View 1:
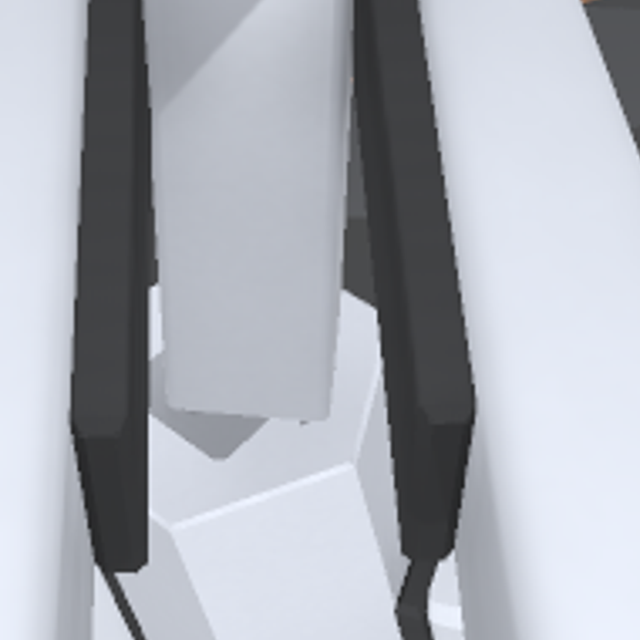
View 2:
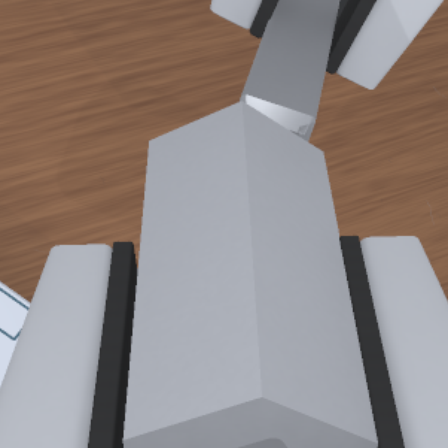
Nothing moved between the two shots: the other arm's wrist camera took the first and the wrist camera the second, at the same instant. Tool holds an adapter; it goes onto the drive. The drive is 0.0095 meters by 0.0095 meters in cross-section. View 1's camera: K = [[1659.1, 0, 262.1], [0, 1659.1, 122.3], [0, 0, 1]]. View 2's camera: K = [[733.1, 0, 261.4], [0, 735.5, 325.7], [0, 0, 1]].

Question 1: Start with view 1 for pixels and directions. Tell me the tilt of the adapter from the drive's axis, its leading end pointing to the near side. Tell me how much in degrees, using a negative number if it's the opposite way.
-2.1
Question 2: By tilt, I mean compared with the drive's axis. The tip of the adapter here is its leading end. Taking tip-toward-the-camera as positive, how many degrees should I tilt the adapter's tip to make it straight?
2.1 degrees
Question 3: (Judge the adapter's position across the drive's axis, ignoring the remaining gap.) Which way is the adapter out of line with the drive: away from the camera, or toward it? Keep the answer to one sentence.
It is out of line away from the camera.
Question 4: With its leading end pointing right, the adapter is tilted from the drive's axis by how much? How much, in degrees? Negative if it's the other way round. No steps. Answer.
-12.0
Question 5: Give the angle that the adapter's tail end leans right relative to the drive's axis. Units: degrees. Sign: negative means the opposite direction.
+12.0
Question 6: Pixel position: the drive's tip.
[255, 368]
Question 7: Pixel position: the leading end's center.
[222, 375]
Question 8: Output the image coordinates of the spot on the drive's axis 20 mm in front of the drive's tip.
[256, 552]
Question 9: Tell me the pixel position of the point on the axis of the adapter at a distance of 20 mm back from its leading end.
[285, 552]
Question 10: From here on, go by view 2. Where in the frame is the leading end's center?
[233, 186]
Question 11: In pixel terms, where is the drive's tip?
[267, 145]
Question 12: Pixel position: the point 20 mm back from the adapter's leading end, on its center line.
[238, 304]
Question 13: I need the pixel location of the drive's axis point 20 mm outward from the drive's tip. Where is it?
[238, 247]
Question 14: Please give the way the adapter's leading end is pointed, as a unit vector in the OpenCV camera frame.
[-0.05, -0.74, 0.67]
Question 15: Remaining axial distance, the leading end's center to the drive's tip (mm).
5.3 mm
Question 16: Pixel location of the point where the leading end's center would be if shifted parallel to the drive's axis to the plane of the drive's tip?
[241, 162]
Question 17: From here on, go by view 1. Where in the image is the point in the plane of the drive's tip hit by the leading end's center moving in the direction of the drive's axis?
[221, 322]
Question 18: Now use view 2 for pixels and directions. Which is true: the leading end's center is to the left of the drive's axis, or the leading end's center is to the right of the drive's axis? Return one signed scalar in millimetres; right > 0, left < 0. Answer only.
-2.5
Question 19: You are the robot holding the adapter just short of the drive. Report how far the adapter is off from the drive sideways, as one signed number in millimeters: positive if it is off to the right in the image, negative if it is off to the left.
-2.5 mm
